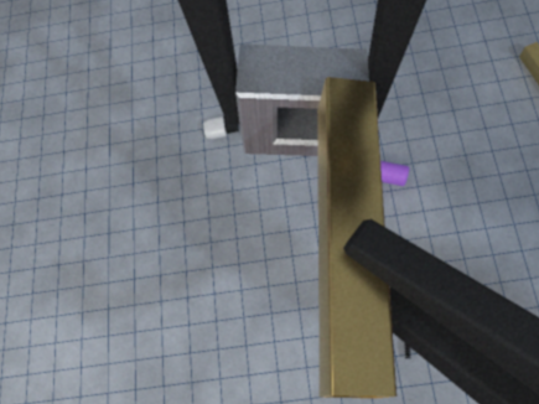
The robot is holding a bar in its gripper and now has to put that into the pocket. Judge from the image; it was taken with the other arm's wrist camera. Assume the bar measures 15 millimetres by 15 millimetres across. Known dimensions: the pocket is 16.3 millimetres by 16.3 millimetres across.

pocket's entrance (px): [300, 127]
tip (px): [345, 98]
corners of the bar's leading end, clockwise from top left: [325, 76], [376, 81], [361, 116], [316, 112]
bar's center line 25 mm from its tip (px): [347, 167]
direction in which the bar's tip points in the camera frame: [0.02, -0.94, 0.34]
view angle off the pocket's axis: 51 degrees
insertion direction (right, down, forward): [0.02, -0.94, 0.34]
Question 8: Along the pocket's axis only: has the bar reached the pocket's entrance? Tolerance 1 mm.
yes
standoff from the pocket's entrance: 0 mm
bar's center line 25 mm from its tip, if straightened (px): [347, 167]
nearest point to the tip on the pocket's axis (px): [300, 128]
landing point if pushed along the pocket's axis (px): [345, 97]
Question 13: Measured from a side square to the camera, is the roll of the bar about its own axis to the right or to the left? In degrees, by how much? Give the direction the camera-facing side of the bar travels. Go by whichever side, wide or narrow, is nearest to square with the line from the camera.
15 degrees right
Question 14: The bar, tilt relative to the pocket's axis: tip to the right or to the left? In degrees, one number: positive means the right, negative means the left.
0
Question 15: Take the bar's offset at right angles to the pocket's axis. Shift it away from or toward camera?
Away
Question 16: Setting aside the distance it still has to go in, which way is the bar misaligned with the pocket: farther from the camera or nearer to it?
Nearer
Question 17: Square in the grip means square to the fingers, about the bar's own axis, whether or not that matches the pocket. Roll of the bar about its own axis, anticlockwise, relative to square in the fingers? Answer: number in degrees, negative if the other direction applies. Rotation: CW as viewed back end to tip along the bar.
0
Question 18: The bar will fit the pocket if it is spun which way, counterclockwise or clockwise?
counterclockwise
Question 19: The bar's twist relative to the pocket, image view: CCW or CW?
CW
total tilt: 0 degrees
